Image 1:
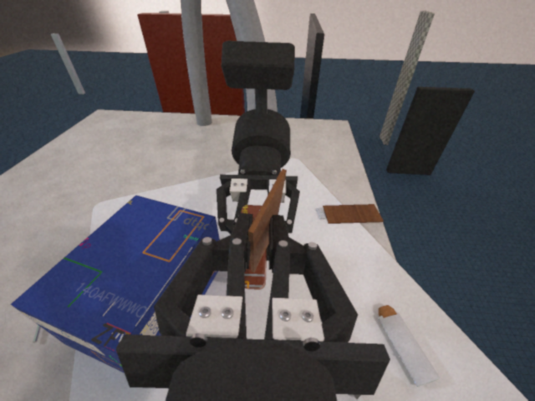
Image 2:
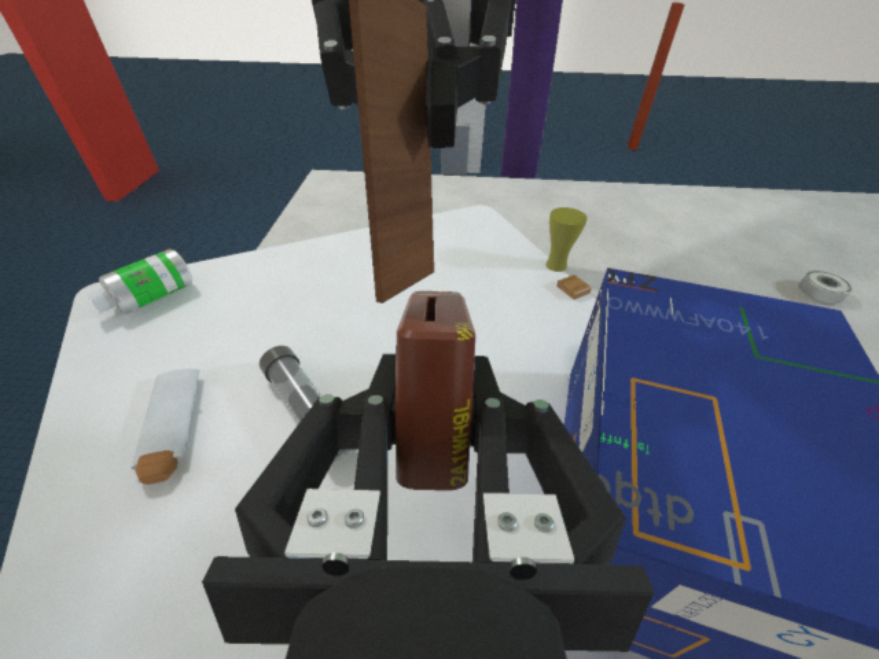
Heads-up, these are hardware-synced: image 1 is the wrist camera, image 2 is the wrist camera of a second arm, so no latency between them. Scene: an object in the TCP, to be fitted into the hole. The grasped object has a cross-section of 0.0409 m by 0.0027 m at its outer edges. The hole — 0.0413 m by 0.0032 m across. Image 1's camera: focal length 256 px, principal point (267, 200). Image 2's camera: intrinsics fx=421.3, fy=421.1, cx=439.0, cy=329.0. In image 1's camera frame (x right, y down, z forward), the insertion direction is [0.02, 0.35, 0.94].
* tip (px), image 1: (263, 249)
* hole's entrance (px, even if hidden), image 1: (254, 242)
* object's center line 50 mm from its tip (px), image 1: (266, 226)
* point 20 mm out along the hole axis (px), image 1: (252, 237)
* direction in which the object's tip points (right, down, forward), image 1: [-0.04, 0.46, 0.89]
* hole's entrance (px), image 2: (431, 307)
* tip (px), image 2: (408, 286)
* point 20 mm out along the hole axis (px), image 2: (432, 249)
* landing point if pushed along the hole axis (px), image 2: (408, 303)
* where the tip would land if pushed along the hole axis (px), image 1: (264, 250)
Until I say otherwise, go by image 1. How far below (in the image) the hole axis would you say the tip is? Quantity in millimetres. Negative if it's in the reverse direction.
7
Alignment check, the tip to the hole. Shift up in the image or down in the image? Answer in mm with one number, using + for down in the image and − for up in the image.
-7
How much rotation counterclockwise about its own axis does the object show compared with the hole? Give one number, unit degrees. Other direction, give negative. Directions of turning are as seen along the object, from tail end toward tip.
-23
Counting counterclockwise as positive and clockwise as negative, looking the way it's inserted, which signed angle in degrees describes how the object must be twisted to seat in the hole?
23°
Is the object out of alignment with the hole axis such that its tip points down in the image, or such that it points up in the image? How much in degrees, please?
down, 7°
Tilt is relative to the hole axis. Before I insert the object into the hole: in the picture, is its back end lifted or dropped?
Lifted
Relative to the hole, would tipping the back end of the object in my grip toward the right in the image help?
No
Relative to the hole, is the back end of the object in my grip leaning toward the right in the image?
Yes
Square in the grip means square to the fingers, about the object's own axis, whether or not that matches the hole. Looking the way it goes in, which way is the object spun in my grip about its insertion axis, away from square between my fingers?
Clockwise
